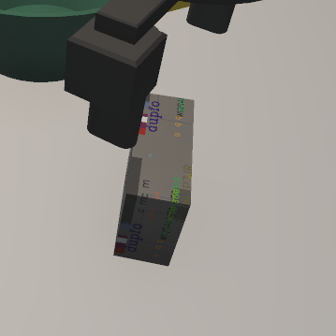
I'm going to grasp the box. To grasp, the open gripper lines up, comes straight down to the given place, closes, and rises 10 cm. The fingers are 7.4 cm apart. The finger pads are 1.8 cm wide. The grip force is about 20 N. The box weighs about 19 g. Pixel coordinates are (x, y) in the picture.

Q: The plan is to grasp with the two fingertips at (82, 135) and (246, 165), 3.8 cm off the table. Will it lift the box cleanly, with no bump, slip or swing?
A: Yes
